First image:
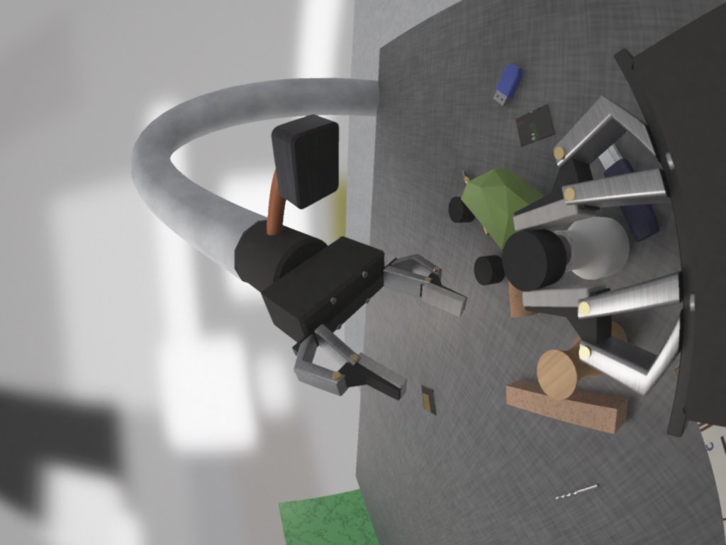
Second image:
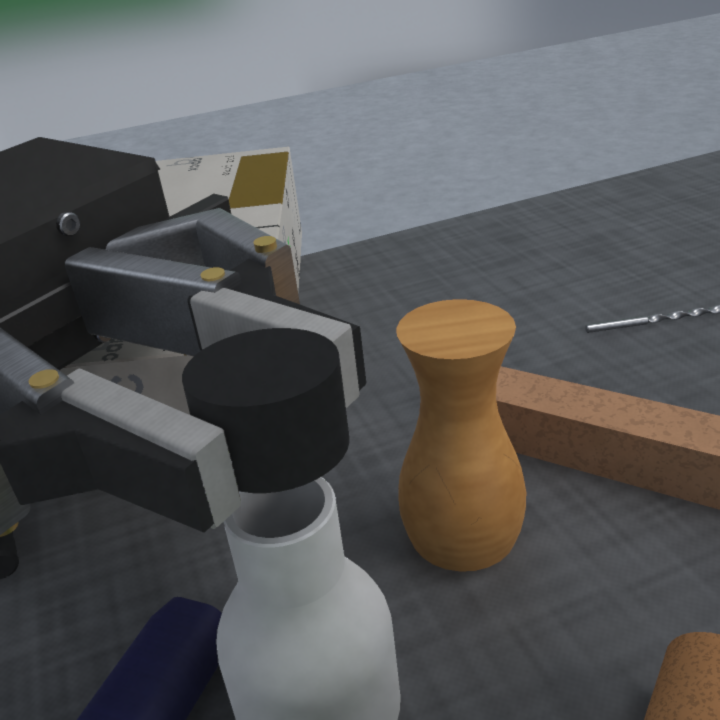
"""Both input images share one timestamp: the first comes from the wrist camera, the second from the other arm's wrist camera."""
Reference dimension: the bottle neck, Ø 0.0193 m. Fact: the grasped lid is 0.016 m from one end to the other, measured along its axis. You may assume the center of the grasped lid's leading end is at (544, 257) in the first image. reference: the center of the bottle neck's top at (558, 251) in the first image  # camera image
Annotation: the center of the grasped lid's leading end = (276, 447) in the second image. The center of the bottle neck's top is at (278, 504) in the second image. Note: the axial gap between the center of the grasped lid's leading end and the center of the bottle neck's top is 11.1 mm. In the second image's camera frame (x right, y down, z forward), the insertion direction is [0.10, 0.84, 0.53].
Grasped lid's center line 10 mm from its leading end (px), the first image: (531, 260)
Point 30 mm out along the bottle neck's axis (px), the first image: (516, 256)
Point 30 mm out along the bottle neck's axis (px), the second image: (248, 354)
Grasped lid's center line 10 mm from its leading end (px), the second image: (266, 395)
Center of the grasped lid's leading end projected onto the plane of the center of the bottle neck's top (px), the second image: (286, 497)
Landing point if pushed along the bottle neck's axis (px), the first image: (558, 255)
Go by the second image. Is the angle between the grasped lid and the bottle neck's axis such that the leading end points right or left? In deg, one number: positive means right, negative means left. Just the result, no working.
-1
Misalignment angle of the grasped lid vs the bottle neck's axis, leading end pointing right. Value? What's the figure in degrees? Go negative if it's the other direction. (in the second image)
-1
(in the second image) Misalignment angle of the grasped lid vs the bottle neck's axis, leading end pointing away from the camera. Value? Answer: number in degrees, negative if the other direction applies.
-3
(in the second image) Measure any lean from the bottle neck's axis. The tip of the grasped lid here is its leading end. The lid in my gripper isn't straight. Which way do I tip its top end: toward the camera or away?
Toward the camera.
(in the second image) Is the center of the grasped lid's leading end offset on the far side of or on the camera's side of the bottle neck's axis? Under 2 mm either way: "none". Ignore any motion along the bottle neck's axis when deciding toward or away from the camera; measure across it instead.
none
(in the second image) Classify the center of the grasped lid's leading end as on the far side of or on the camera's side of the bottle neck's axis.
Far side
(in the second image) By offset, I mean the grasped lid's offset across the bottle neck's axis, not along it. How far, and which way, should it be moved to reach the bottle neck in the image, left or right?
1.4 mm left
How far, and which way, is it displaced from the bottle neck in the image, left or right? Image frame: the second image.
1.4 mm right
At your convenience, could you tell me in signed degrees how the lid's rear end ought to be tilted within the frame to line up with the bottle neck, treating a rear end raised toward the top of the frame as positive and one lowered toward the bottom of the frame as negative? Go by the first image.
+3°
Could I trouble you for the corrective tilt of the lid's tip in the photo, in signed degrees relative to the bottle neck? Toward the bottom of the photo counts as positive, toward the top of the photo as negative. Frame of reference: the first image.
+3°
